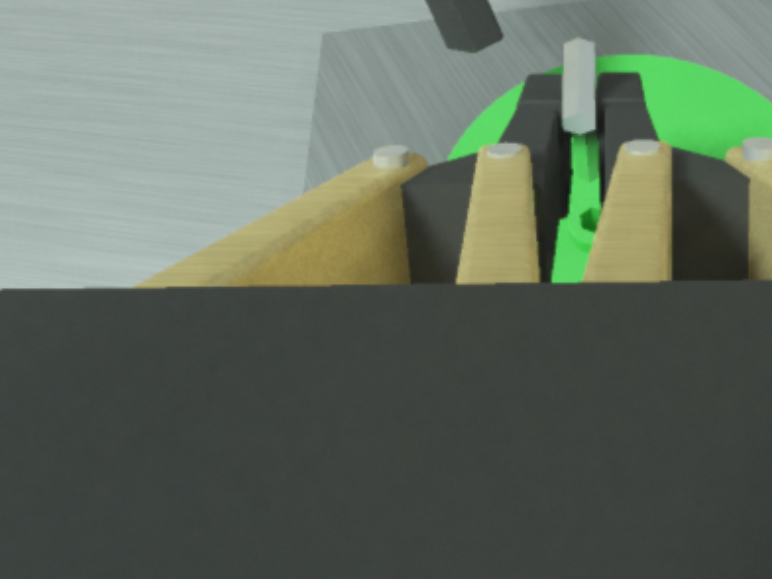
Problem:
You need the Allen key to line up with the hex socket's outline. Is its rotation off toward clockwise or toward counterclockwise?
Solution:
It's off toward clockwise.
